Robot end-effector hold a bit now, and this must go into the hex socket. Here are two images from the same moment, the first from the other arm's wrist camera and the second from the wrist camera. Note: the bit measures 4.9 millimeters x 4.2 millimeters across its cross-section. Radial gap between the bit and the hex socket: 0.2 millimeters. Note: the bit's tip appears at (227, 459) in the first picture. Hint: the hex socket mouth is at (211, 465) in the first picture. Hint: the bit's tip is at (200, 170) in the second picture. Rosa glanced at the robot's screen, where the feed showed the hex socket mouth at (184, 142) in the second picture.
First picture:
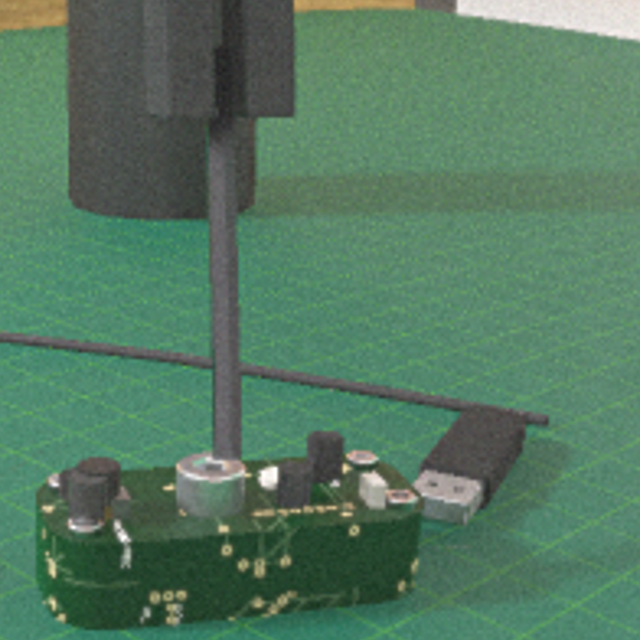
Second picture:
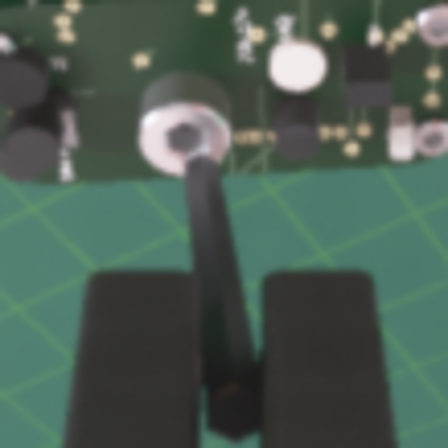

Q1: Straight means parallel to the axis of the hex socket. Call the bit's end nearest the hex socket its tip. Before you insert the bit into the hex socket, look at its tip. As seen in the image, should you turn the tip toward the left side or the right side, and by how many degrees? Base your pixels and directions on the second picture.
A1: The right side, 2.0 degrees
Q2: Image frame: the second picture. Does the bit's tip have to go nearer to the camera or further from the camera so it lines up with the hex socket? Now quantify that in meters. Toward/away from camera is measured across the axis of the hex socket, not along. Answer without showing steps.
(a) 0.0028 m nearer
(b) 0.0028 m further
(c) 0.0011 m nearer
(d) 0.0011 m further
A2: a
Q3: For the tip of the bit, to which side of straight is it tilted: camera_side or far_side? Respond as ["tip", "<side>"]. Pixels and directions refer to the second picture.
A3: ["tip", "far_side"]
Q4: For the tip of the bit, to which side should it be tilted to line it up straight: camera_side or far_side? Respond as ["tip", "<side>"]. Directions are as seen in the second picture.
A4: ["tip", "camera_side"]
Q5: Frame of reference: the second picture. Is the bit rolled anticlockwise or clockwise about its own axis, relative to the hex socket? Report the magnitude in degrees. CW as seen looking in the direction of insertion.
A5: Unclear from this view: probably between 15.0° clockwise and 17.0° anticlockwise. I'd look again from closer, or from another side.
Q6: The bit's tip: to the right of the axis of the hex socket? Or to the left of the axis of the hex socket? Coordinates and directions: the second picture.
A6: right
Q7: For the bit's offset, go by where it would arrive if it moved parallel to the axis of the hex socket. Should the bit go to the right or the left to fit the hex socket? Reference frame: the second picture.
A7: It should go to the left.
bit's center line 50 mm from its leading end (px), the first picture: (220, 156)
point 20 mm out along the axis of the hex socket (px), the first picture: (215, 347)
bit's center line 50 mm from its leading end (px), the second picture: (222, 318)
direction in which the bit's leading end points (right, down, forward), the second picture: [-0.06, -0.30, 0.95]
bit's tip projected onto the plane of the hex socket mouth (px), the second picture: (201, 160)
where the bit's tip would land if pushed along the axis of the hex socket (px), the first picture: (227, 471)
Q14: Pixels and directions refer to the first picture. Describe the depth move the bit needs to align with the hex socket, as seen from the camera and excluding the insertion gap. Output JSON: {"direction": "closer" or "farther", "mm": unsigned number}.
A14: {"direction": "farther", "mm": 2.4}
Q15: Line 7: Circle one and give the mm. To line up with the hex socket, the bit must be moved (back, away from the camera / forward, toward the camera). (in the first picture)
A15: Back, away from the camera, 2.4 mm
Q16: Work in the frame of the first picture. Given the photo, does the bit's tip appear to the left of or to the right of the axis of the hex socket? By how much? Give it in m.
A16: right, 0.0026 m
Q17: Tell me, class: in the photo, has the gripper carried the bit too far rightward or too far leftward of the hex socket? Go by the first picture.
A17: It has carried it too far rightward.
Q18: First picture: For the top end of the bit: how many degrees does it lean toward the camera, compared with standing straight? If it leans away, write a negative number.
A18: -26.1°
